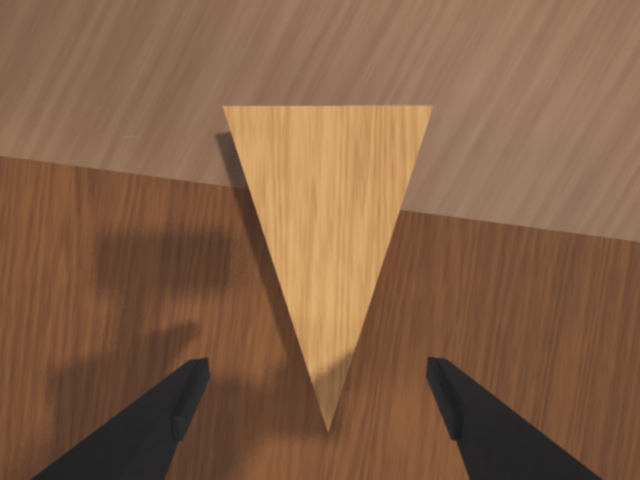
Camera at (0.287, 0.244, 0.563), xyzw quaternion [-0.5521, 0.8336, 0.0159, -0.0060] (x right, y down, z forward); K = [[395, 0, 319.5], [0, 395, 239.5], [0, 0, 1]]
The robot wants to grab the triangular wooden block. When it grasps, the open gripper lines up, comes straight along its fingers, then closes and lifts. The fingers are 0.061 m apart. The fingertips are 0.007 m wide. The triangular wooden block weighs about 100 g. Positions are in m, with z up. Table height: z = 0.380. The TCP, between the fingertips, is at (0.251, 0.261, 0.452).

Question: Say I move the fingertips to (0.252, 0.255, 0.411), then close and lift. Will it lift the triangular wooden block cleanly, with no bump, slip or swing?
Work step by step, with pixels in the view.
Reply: Open fingertips: (253, 320) and (411, 320)
Their height above the table: 0.031 m
Way in: clear.
The fingers overlap it by 0.006 m from their tips.
Width at the pads: 0.027 m
Once gripped, the pads press on it about 20° from head-on.
Weight: about 100 g
Center of mass: (327, 217)
The pads can hold that.
Answer: Yes

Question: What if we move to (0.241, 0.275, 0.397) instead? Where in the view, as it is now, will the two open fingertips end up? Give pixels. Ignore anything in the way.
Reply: (225, 355) and (369, 355)

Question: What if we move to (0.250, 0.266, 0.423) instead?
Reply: (221, 346) and (392, 345)

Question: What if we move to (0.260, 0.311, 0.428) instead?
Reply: (85, 374) and (262, 373)

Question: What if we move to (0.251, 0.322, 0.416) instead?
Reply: (88, 395) and (250, 394)

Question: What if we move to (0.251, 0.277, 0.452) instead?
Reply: (156, 389) and (372, 388)

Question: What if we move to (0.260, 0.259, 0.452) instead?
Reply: (202, 337) and (419, 336)
